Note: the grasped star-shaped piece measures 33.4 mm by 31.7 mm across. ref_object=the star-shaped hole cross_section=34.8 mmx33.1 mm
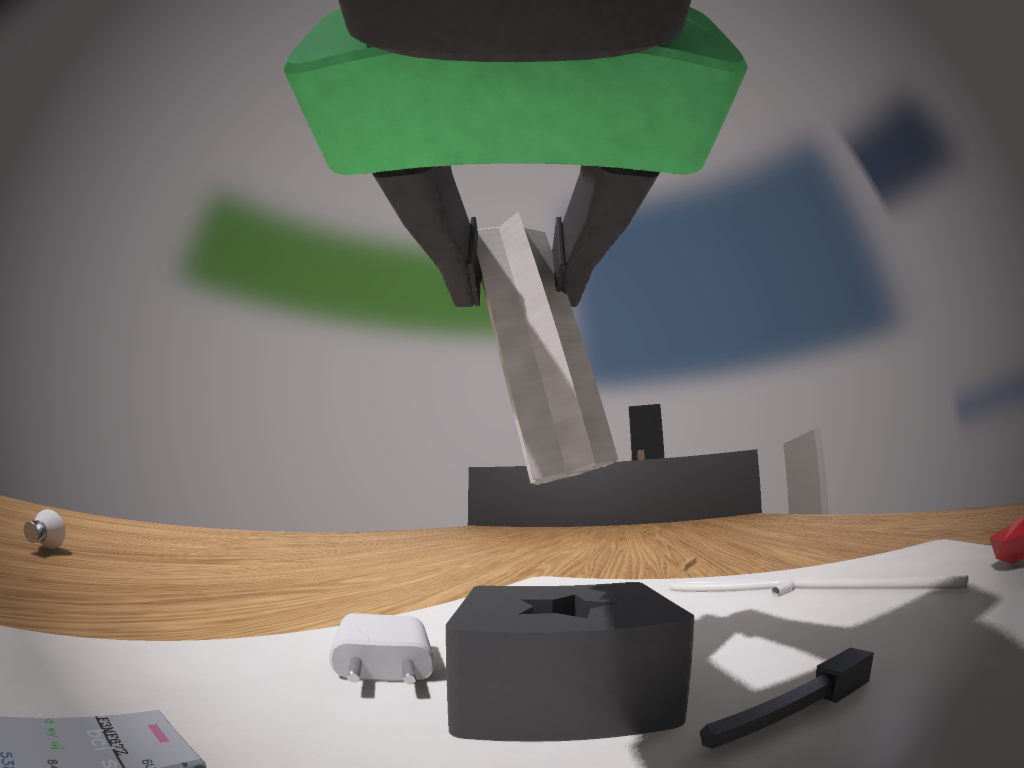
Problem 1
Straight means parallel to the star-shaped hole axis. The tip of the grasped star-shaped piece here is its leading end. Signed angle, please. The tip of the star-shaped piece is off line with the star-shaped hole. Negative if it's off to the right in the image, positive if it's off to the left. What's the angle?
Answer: -13°

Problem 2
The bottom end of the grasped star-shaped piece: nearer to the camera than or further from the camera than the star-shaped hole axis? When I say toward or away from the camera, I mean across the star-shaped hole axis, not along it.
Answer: further

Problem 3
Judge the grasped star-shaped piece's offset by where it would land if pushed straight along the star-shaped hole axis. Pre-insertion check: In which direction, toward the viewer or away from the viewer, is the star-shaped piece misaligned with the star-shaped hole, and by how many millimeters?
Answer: Away from the viewer, 4.1 mm

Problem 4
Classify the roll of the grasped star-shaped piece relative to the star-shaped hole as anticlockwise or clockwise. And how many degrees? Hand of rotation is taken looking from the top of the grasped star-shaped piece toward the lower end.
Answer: 2 deg anticlockwise

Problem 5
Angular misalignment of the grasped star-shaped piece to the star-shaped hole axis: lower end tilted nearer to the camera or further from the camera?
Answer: further
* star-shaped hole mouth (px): [563, 605]
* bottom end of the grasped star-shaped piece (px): [572, 474]
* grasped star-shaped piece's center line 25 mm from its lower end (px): [554, 407]
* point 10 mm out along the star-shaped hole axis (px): [563, 577]
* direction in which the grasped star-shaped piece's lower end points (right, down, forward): [0.23, 0.93, -0.29]
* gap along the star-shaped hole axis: 45.3 mm
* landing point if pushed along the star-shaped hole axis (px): [572, 602]
